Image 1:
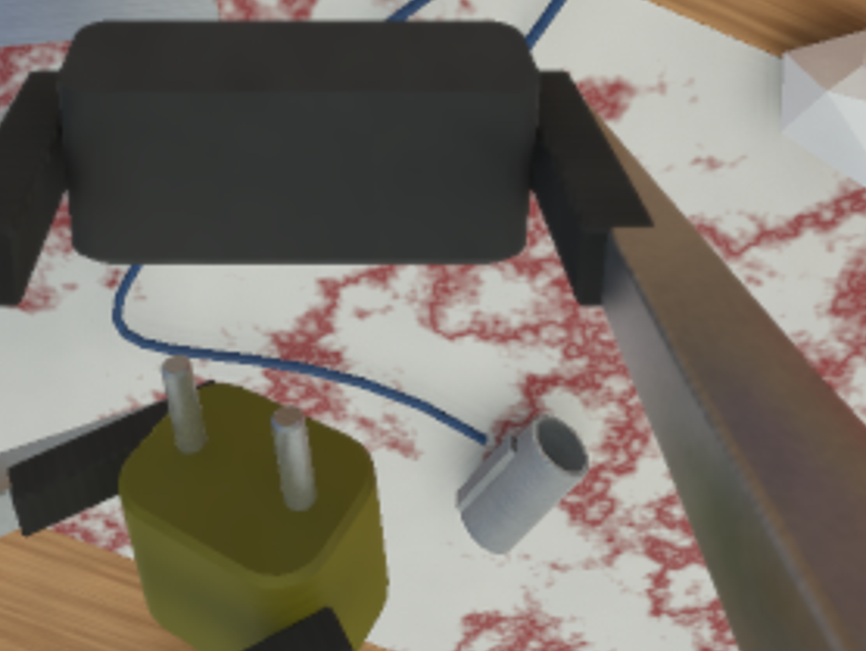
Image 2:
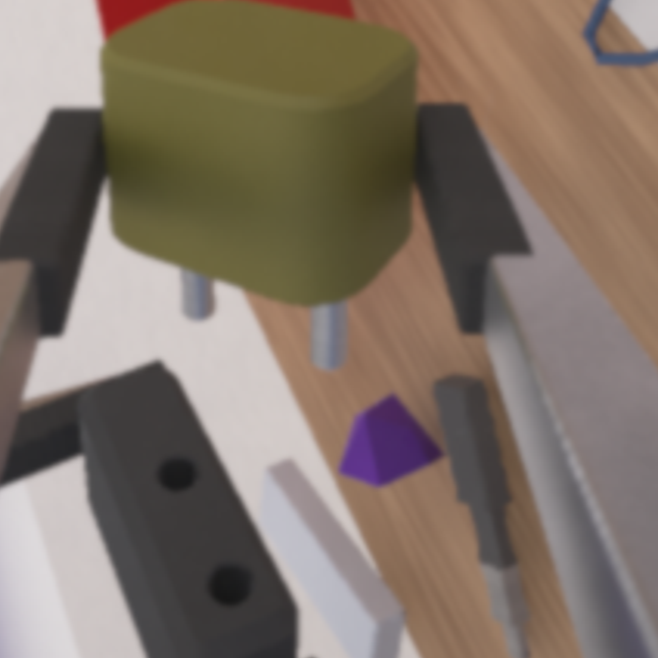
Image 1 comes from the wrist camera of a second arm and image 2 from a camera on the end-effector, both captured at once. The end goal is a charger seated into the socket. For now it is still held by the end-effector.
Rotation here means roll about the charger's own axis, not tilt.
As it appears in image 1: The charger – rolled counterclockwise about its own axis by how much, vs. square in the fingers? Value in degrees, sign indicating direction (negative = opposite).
+31

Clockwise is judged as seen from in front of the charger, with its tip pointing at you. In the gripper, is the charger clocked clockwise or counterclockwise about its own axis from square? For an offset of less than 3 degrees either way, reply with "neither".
Counterclockwise

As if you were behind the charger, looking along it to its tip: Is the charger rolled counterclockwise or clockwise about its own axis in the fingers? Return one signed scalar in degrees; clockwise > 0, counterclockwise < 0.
+31
